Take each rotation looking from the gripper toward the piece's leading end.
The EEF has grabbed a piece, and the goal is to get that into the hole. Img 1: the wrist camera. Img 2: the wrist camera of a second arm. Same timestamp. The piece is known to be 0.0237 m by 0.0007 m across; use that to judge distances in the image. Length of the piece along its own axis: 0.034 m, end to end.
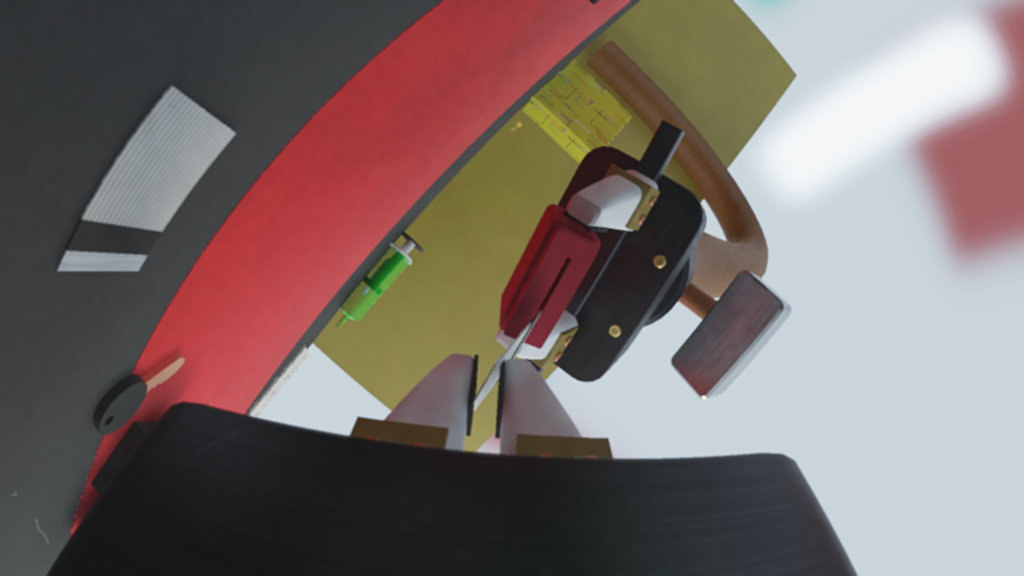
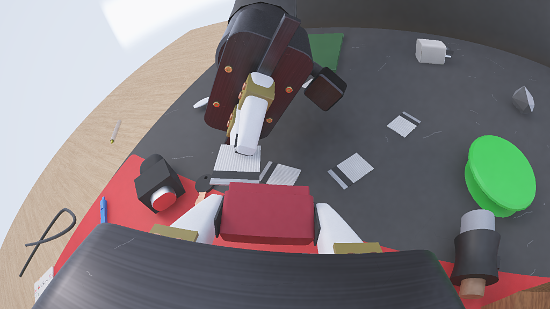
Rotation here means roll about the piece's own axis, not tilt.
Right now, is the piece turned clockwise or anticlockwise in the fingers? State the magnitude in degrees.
clockwise, 21°
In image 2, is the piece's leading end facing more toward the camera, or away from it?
toward
